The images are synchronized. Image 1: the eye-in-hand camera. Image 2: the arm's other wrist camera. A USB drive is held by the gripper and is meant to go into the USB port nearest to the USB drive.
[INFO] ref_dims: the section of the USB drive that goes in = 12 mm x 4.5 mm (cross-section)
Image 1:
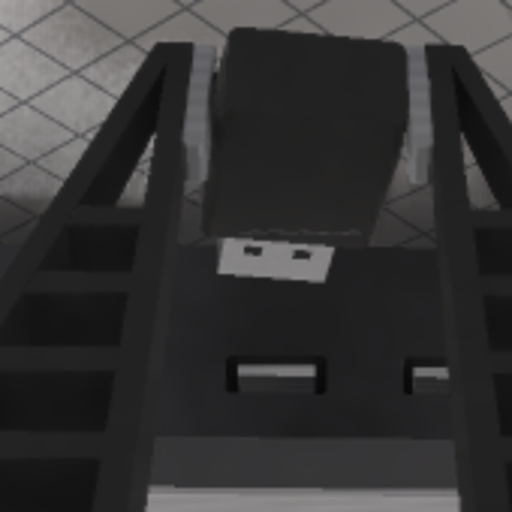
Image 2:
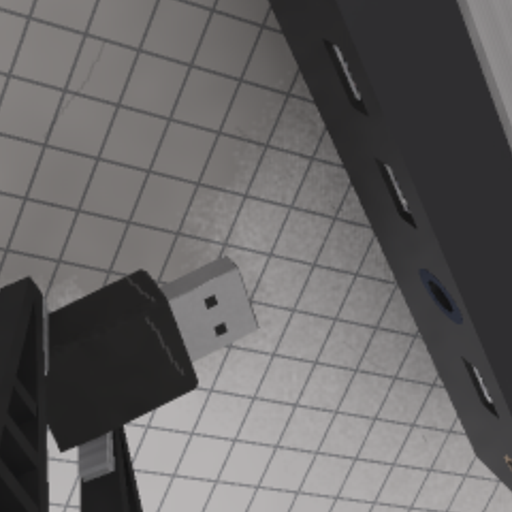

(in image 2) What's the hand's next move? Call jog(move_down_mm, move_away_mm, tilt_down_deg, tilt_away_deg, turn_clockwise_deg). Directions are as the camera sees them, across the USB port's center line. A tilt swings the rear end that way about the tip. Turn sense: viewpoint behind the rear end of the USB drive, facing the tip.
jog(0.0, 0.0, 6, 5, 0)
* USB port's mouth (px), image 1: x=276, y=374
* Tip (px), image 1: x=271, y=260
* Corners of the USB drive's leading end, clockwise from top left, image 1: x=218, y=238, x=325, y=247, x=325, y=283, x=216, y=274
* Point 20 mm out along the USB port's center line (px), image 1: x=273, y=294
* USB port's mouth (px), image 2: x=396, y=193
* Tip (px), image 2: x=243, y=291
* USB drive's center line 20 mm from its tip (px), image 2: x=124, y=350
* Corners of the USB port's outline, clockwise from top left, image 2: x=373, y=155, x=391, y=168, x=418, y=231, x=400, y=217
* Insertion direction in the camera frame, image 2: [0.85, -0.53, 0.04]
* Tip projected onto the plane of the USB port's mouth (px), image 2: x=396, y=193
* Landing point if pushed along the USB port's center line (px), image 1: x=276, y=374
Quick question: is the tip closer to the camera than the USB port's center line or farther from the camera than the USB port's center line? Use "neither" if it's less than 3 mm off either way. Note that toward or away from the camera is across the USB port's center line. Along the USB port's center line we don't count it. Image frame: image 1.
neither
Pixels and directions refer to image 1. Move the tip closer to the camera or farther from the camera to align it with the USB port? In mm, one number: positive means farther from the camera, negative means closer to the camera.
0.0
